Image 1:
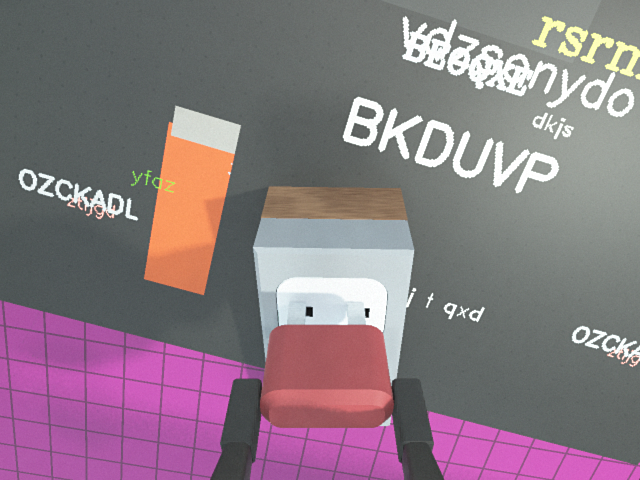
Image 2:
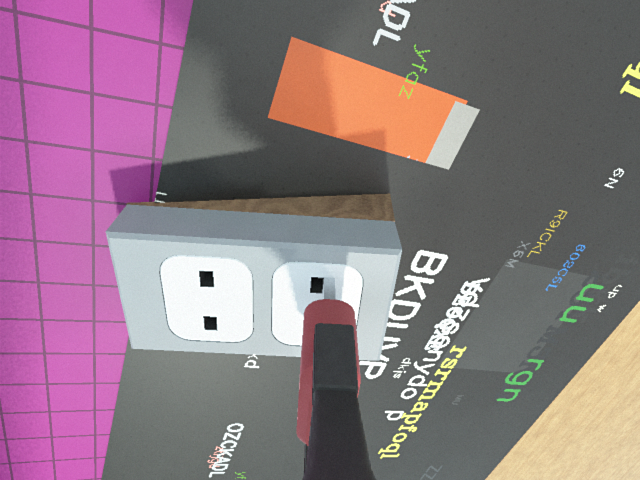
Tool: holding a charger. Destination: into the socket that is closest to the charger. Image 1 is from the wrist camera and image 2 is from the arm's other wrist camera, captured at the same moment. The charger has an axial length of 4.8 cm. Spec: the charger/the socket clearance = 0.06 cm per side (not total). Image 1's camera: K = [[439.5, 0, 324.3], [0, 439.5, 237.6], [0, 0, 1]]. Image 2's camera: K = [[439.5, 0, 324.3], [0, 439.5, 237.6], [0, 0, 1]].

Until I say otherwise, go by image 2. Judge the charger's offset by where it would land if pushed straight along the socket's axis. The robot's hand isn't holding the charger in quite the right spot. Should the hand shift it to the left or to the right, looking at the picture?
It should shift it to the left.
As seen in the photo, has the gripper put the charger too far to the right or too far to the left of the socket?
It has put it too far to the right.
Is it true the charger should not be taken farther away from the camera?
No
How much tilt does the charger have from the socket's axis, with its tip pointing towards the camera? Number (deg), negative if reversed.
+2
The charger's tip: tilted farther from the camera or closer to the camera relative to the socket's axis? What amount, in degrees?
2 deg closer
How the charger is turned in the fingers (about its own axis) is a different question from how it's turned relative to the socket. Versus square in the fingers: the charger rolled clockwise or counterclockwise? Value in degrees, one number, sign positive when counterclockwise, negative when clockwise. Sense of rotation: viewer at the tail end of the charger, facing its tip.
0
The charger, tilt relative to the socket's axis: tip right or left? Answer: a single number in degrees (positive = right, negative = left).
0
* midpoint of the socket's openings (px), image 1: (331, 312)
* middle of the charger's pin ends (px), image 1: (326, 305)
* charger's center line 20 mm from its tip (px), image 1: (326, 345)
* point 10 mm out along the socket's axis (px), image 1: (330, 331)
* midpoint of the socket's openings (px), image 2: (315, 307)
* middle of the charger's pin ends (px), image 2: (326, 305)
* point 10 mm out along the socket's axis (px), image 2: (315, 326)
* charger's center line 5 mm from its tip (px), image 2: (326, 314)
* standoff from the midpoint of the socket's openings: 0.6 mm
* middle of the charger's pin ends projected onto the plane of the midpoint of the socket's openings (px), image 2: (326, 304)
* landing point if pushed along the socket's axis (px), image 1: (326, 304)
